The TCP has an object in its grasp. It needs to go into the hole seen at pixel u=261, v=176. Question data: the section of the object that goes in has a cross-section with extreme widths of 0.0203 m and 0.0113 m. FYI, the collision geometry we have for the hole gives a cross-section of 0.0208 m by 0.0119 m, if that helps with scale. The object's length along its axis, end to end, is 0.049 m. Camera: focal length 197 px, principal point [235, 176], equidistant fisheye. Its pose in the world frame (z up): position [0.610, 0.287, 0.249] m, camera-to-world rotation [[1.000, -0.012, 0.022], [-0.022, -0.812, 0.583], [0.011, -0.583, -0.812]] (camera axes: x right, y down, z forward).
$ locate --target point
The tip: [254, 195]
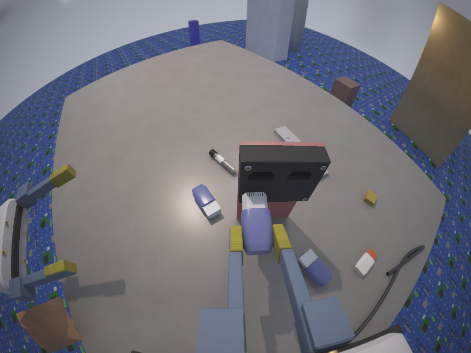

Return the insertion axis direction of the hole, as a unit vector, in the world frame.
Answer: [0.00, 1.00, 0.00]
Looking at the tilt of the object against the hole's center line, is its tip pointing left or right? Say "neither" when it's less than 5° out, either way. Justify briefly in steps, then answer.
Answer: Tip at [254, 195]
30 mm back along its center line: [256, 229]
If it were straight, that would be at [256, 229]
The difference has a component of 0.0 px right
At about 1.31 px/mm, that's 0.0 / 1.31 = 0.0 mm
Its rear end leans asin(0.0 / 30) = 0° that way
Final answer: neither
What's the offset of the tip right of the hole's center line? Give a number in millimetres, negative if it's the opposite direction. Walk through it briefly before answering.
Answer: Tip at [254, 195], hole at [261, 176]
Gap along the axis ≈ 7.7 mm
Pushed straight in, it lands at [253, 187]
Its miss has a component of 9.3 px left
Scale that way ≈ 1.21 px/mm
Offset = 9.3 / 1.21 = 7.7 mm
Final answer: -7.7
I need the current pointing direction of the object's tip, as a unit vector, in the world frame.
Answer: [0.00, 1.00, 0.00]
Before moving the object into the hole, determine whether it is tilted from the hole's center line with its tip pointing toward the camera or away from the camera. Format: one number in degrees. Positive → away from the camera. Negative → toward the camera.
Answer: 0
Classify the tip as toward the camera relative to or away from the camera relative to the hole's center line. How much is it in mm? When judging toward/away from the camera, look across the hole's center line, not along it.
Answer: Away, 15.4 mm
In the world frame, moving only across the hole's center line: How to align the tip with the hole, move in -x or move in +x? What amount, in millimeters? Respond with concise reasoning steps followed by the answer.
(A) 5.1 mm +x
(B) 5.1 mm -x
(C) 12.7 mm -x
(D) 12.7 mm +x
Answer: Move right ≈ 7.6 mm, along [0.99, 0.00, 0.16]
Move away from the camera ≈ -15.4 mm, along [0.16, 0.00, -0.99]
x: 7.6 × 0.99 + -15.4 × 0.16 = 5.1 mm
Final answer: A
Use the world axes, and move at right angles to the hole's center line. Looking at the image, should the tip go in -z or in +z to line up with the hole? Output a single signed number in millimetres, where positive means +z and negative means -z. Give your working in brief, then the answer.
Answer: Move right ≈ 7.6 mm, along [0.99, 0.00, 0.16]
Move away from the camera ≈ -15.4 mm, along [0.16, 0.00, -0.99]
z: 7.6 × 0.16 + -15.4 × -0.99 = 16.5 mm
Final answer: 16.5
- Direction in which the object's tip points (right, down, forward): [-0.02, -0.81, 0.58]
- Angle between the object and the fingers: 35°
